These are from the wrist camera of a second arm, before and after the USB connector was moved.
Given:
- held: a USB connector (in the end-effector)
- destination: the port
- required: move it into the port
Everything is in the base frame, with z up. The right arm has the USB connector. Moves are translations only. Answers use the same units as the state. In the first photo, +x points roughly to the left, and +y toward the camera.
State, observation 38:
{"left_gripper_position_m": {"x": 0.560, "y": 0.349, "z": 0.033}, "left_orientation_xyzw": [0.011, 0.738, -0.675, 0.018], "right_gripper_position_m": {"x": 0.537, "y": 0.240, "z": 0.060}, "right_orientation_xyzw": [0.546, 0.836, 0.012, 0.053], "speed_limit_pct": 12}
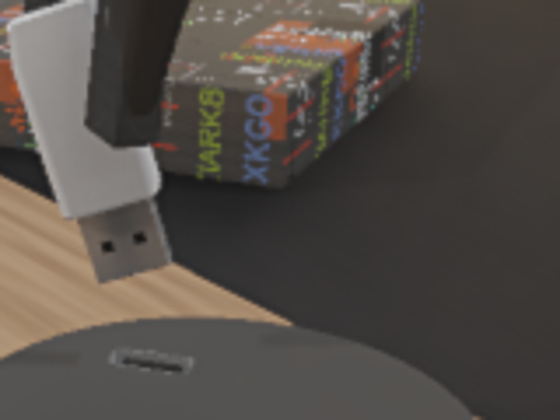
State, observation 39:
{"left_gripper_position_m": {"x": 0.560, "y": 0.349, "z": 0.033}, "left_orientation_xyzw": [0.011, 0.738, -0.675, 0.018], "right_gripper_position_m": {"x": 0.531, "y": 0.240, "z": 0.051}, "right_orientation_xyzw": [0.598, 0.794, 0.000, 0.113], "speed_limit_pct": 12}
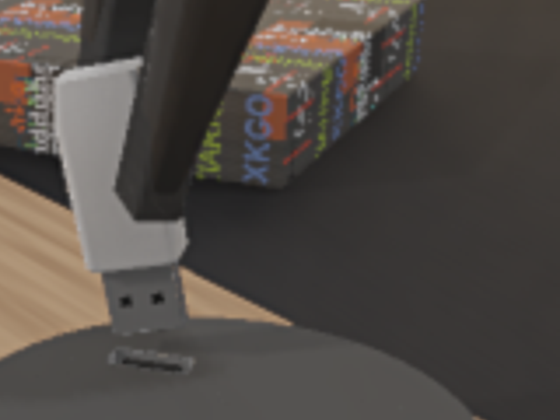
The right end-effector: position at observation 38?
{"x": 0.537, "y": 0.240, "z": 0.060}
